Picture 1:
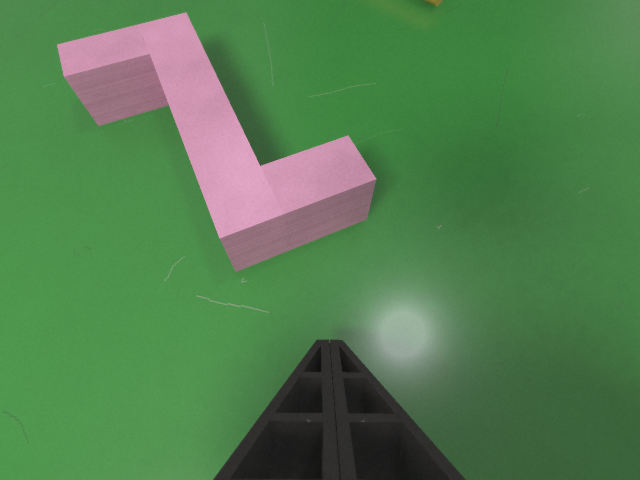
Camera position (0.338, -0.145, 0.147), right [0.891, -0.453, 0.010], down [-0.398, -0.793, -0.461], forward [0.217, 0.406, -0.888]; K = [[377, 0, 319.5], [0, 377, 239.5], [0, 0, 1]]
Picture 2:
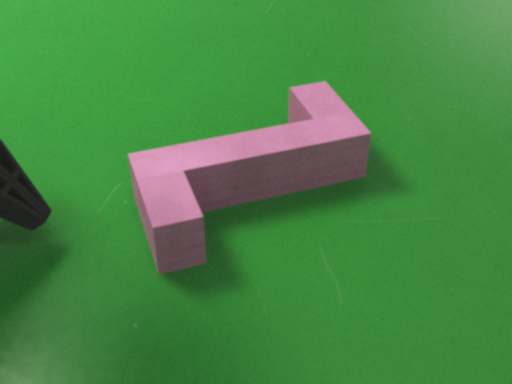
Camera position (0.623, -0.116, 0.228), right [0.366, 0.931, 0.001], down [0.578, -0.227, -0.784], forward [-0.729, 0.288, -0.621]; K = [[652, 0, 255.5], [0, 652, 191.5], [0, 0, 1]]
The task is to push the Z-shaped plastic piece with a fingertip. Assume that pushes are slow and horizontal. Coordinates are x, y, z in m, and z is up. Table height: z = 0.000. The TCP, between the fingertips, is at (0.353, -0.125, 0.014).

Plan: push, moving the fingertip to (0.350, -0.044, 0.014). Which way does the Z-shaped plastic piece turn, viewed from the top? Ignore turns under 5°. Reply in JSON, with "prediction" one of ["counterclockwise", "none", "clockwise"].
{"prediction": "none"}

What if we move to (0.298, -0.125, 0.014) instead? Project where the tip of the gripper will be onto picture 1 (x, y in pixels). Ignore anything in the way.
(171, 436)
